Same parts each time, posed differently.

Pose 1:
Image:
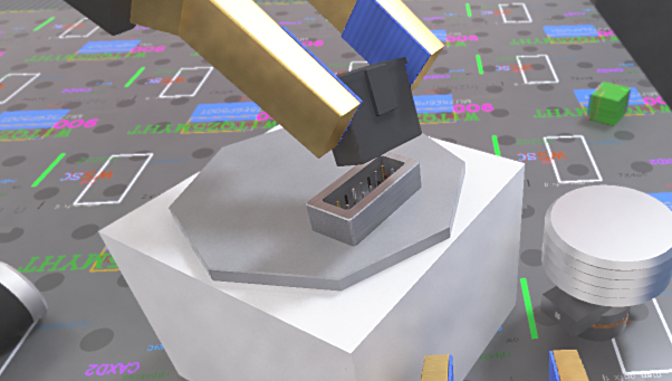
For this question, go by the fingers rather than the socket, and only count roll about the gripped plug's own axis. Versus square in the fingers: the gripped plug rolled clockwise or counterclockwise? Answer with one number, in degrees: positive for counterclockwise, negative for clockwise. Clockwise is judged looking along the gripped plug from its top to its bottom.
1.7
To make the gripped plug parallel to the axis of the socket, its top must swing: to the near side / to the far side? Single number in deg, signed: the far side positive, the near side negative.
-19.4
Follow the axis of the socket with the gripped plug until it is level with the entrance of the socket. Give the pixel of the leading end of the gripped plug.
(387, 190)
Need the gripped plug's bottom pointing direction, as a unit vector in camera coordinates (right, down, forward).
[0.22, 0.89, 0.39]

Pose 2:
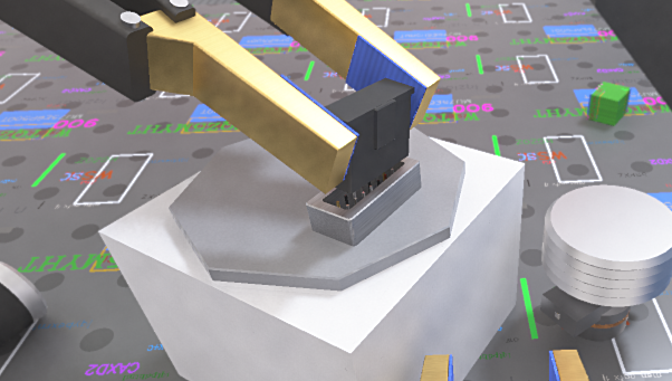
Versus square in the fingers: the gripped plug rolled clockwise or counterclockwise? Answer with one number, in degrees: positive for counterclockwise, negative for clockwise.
-0.2
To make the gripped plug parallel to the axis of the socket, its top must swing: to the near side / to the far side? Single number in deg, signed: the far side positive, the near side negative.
-0.6
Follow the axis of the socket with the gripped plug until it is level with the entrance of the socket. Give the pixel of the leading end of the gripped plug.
(371, 183)
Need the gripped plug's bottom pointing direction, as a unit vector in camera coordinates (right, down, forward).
[-0.10, 0.77, 0.63]

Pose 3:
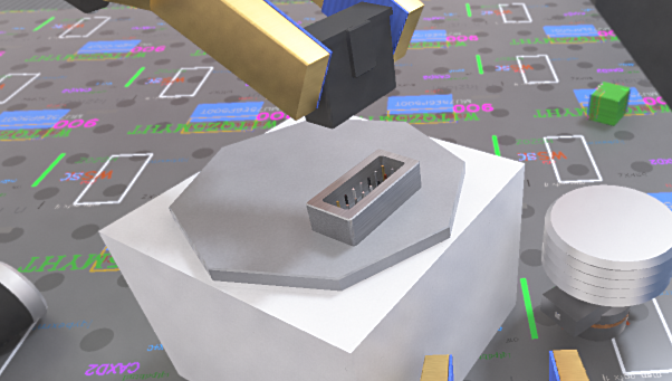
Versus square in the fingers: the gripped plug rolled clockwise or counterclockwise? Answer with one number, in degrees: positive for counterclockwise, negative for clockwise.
0.0
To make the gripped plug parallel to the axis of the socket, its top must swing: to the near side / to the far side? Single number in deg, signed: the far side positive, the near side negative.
0.0
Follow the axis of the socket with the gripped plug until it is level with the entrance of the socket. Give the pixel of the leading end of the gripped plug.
(365, 180)
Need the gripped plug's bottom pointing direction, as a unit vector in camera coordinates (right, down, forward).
[0.01, 0.75, 0.66]

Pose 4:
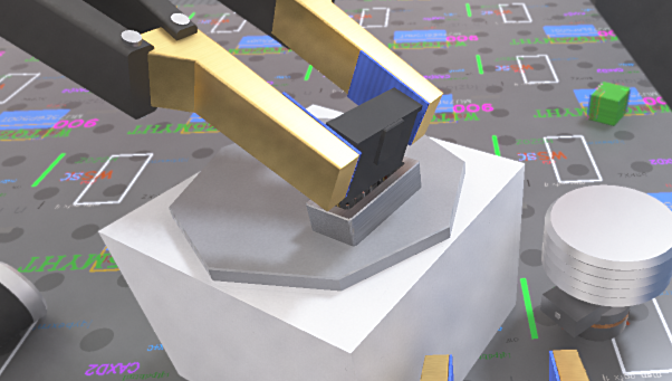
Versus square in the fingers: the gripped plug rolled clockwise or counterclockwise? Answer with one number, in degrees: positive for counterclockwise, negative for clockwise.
-0.9
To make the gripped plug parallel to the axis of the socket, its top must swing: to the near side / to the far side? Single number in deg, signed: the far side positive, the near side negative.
9.7
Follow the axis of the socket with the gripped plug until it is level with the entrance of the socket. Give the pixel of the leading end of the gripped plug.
(363, 187)
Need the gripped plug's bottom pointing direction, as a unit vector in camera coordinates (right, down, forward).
[-0.32, 0.65, 0.69]

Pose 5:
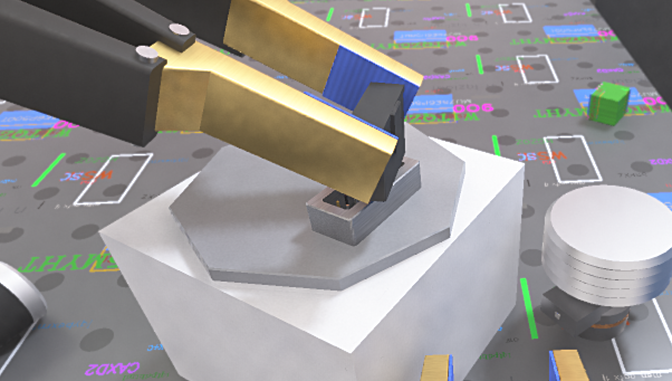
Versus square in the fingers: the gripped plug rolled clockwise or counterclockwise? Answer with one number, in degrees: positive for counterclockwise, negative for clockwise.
0.0
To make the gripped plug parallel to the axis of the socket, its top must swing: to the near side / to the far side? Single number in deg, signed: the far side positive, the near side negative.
0.0
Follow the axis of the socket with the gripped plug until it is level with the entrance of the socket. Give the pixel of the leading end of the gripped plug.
(381, 182)
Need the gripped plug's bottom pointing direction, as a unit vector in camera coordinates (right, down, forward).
[-0.03, 0.76, 0.65]

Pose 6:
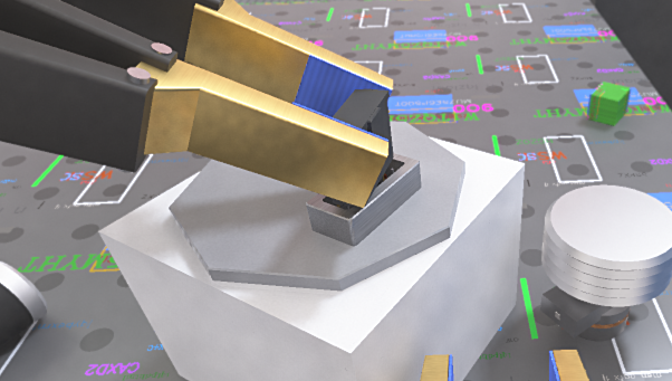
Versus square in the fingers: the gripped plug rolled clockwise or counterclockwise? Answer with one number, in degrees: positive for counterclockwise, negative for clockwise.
-15.7
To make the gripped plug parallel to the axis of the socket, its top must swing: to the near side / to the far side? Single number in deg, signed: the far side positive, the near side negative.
0.0
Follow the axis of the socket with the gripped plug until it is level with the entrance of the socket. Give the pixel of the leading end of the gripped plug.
(365, 181)
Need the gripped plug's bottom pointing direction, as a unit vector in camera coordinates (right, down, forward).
[0.01, 0.75, 0.66]
